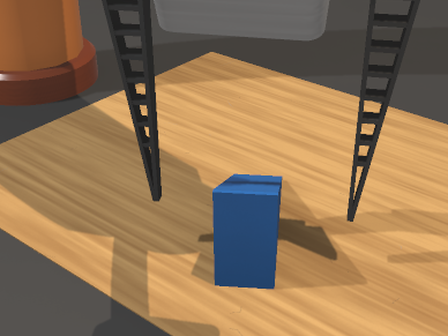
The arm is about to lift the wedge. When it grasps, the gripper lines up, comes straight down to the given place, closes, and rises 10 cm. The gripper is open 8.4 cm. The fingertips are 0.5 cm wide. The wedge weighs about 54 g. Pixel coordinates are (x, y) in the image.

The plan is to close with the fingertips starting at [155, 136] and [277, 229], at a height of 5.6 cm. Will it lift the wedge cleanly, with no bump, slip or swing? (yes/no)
no
